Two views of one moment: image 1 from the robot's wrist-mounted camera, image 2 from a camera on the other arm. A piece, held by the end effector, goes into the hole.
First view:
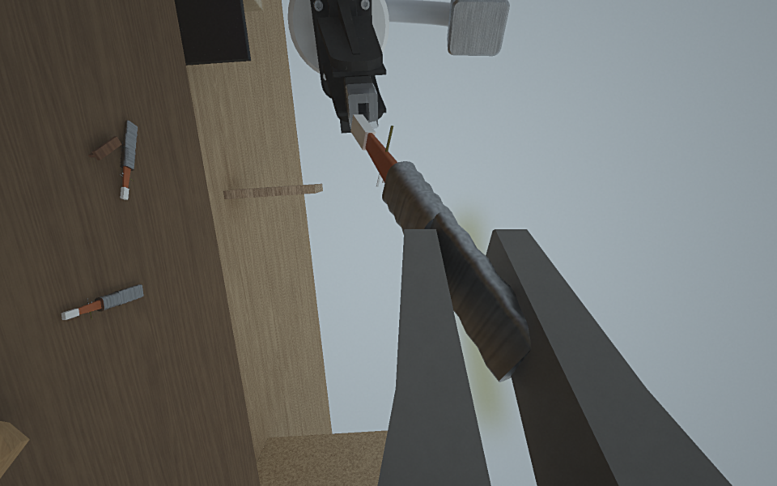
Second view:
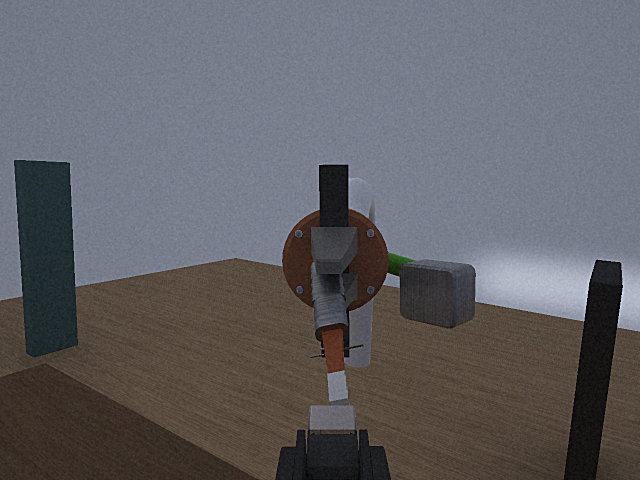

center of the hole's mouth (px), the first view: (363, 112)
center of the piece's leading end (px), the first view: (356, 123)
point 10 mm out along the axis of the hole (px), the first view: (367, 124)
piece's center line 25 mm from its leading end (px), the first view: (385, 165)
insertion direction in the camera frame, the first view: [-0.18, -0.70, 0.70]
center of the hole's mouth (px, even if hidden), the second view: (332, 421)
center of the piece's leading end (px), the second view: (339, 403)
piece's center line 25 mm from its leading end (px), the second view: (333, 348)
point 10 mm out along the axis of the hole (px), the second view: (331, 399)
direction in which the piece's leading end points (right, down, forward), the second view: [0.04, 0.48, -0.88]
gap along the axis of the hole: 0.0133 m
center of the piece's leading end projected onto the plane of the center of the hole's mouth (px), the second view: (340, 432)
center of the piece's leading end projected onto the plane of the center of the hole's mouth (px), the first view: (352, 106)
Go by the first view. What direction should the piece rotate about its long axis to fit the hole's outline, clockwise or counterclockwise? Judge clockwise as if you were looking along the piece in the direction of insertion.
counterclockwise
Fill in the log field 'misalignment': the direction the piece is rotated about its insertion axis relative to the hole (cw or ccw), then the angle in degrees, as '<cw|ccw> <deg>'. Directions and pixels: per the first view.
cw 11.6
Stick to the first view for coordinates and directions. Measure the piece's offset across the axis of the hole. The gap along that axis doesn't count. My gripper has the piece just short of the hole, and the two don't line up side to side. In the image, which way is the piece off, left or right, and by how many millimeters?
Left, 3.3 mm
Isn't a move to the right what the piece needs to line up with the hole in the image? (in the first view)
Yes
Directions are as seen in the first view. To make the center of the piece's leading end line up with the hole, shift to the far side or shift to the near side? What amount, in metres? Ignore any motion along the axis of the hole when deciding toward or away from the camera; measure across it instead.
0.0032 m to the far side
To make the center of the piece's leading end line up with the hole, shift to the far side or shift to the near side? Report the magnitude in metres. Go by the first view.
0.0032 m to the far side
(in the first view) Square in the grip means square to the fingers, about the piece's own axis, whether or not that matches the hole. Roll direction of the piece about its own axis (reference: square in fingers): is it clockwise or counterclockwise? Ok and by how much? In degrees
12.8 degrees clockwise
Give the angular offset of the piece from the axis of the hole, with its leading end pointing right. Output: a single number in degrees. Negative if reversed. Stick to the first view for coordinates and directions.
-11.6
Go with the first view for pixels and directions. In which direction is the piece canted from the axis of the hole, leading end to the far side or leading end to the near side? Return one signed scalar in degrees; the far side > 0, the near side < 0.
-5.7
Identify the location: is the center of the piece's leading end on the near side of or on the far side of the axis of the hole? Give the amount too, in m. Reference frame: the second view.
0.0039 m to the far side
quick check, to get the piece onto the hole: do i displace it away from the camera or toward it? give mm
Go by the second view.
toward the camera, 3.9 mm
